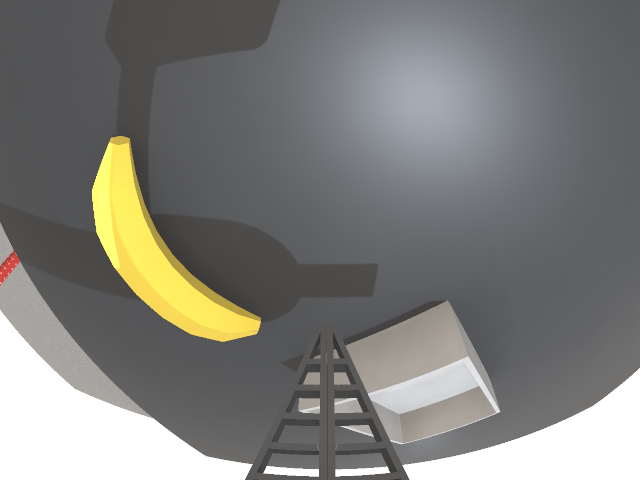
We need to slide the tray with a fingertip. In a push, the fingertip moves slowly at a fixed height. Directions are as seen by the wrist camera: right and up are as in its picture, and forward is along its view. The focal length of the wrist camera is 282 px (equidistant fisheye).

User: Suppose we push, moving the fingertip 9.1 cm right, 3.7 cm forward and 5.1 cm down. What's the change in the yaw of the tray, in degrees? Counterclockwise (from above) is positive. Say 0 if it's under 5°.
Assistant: -18

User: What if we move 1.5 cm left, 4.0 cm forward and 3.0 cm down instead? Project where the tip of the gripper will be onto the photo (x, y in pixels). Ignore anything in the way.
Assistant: (300, 354)

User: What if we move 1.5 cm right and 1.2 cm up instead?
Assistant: (358, 304)

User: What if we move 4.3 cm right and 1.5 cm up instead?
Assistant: (415, 295)

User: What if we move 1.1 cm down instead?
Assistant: (326, 350)
